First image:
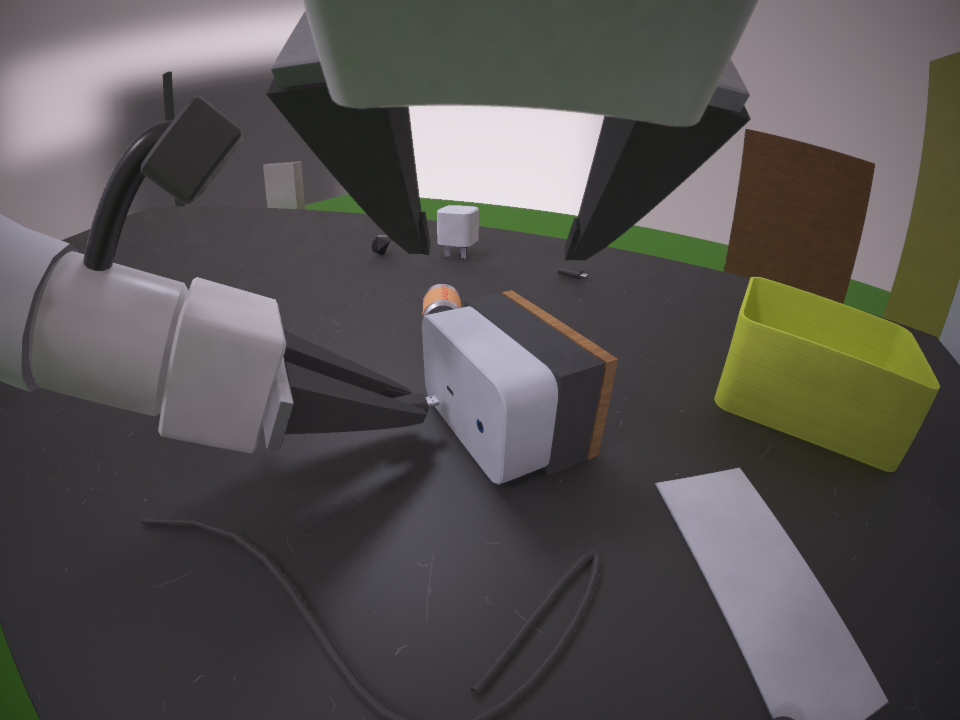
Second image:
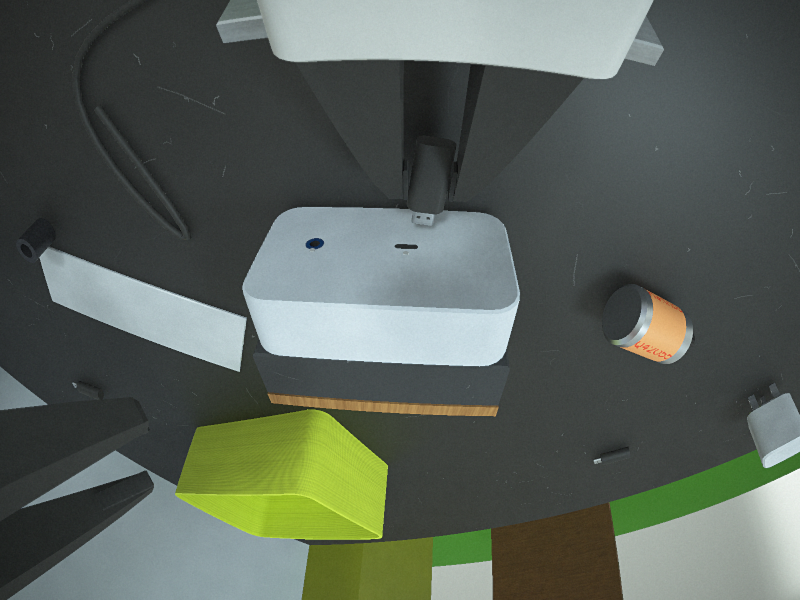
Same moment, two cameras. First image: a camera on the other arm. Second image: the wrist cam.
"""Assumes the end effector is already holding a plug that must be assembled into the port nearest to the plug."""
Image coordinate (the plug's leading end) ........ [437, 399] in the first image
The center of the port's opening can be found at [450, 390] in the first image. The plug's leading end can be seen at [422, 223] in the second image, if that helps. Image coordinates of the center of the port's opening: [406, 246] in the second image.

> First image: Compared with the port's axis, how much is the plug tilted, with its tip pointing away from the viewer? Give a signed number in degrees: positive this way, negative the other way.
-5
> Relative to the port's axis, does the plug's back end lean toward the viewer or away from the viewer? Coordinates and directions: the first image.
Away
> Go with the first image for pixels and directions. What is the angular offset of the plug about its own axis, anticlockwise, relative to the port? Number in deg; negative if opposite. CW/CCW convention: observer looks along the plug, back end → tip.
1
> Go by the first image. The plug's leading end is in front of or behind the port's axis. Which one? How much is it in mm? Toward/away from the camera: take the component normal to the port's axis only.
Behind, 9.1 mm
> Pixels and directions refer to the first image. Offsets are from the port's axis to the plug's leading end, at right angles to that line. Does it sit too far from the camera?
Yes.
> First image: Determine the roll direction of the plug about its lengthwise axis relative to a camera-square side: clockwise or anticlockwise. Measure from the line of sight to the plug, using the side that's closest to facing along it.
Clockwise
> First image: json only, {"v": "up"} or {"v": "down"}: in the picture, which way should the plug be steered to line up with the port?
{"v": "up"}
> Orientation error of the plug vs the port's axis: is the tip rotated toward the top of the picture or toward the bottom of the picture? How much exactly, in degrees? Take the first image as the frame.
Down, 4°
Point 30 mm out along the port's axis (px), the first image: [397, 404]
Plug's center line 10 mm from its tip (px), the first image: [420, 403]
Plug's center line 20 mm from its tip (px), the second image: [430, 176]
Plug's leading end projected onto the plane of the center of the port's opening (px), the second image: [421, 234]
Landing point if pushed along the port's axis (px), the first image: [446, 397]
